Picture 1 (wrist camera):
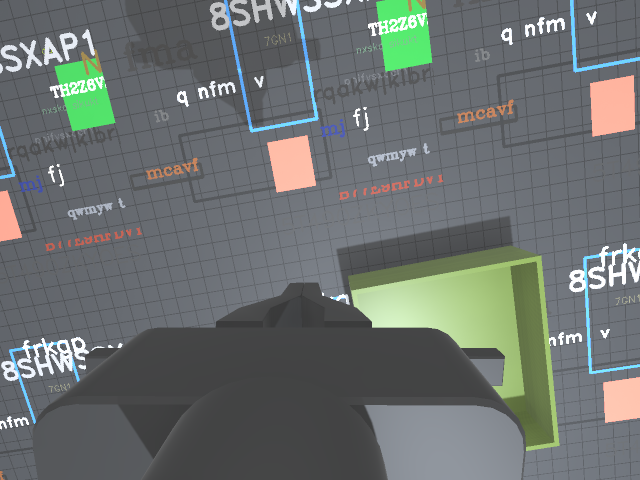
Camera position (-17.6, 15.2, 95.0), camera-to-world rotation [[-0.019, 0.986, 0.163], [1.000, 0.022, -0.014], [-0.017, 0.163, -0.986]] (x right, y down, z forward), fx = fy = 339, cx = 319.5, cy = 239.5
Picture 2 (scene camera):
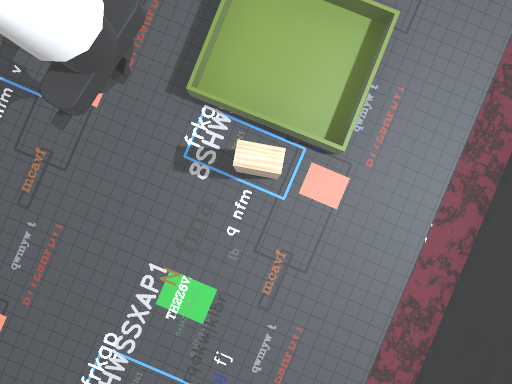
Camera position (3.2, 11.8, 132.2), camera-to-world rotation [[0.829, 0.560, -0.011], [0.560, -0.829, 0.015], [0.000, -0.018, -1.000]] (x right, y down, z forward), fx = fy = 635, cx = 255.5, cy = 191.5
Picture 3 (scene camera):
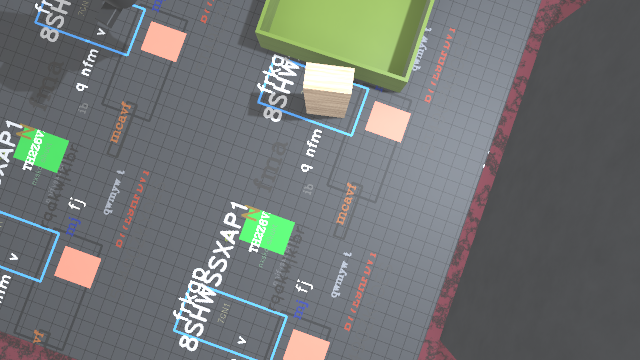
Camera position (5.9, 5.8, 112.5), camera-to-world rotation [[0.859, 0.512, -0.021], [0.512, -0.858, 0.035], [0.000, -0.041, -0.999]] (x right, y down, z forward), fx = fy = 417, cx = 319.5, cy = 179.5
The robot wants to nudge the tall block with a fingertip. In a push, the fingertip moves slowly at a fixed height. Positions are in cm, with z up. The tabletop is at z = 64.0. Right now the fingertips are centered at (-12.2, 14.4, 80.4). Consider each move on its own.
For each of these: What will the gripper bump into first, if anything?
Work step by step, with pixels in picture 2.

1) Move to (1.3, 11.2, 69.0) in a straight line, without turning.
Path of the gripper's tip: (117, 71) to (236, 197)
Height above the table: 16.4 cm to 5.0 cm
After 13.9 cm, a finger hits the tall block at (234, 158).
Answer: The tall block

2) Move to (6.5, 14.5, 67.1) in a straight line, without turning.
Path of the gripper's tip: (117, 71) to (296, 199)
Height above the table: 16.4 cm to 3.1 cm
After 12.3 cm, a finger hits the tall block at (237, 141).
Answer: The tall block

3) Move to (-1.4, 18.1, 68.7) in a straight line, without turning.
Path of the gripper's tip: (117, 71) to (253, 125)
Height above the table: 16.4 cm to 4.7 cm
After 14.5 cm, a finger hits the tall block at (238, 139).
Answer: The tall block
